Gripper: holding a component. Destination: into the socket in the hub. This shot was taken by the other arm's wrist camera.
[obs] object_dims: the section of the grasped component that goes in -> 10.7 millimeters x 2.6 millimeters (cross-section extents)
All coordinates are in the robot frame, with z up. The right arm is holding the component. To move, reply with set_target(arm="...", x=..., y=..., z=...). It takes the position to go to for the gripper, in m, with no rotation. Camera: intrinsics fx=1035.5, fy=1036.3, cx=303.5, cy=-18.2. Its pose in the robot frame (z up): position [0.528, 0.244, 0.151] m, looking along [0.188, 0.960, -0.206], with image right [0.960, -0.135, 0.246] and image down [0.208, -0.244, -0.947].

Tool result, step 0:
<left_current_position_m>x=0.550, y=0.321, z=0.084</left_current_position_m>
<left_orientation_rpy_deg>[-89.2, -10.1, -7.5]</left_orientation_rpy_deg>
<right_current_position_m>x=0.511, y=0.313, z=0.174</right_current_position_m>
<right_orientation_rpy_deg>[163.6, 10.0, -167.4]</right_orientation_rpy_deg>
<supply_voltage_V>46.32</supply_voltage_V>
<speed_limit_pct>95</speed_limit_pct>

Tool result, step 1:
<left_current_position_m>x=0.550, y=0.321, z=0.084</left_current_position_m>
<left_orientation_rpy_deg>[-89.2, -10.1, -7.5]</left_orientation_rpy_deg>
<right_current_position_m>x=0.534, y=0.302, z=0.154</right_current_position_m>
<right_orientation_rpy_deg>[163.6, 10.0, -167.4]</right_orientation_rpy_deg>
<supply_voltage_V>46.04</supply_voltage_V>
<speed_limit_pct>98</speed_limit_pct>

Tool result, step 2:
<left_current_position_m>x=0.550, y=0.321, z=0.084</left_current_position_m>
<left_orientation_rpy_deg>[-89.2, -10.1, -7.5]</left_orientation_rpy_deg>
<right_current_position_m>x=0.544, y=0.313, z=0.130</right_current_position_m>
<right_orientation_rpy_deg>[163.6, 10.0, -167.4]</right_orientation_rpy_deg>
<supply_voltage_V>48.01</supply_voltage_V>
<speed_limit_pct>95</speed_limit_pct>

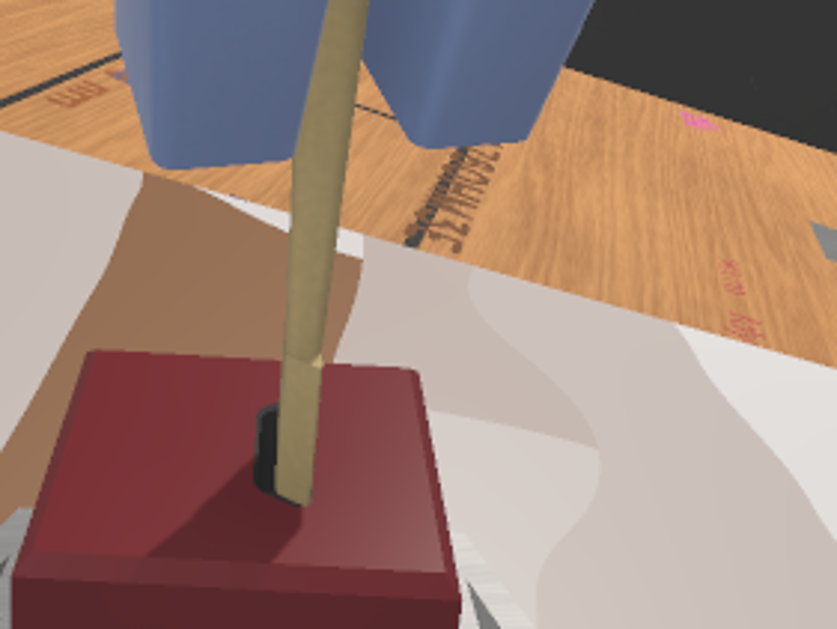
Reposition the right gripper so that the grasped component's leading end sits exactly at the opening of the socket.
set_target(arm="right", x=0.544, y=0.315, z=0.129)
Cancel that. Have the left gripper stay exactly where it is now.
set_target(arm="left", x=0.550, y=0.321, z=0.084)
